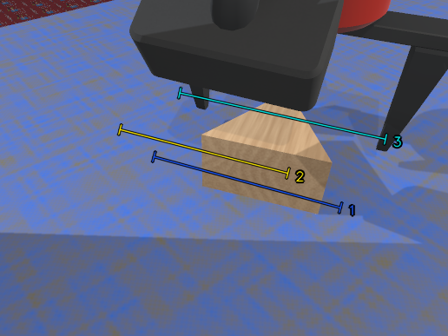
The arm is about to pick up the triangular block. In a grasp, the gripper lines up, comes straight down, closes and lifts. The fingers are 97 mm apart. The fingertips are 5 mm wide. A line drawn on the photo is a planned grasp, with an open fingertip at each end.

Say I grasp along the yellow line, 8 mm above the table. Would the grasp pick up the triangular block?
No.
